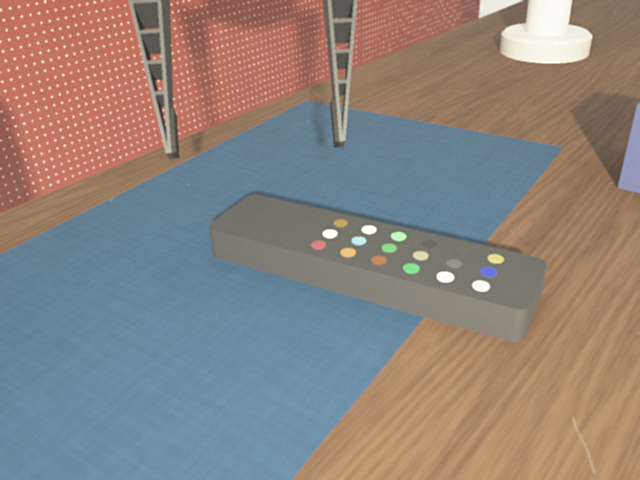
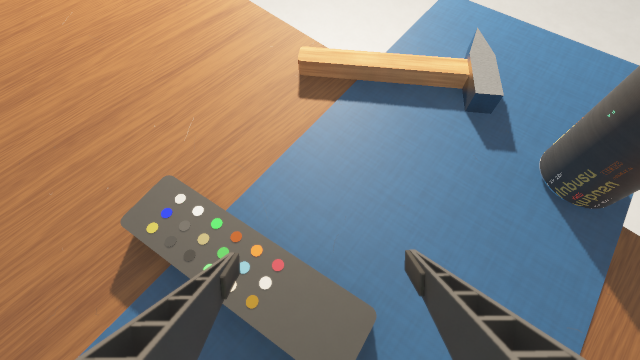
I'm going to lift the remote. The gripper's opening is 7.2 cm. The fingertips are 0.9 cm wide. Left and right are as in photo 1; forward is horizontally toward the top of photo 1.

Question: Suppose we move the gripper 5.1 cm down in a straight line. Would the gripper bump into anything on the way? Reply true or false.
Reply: true
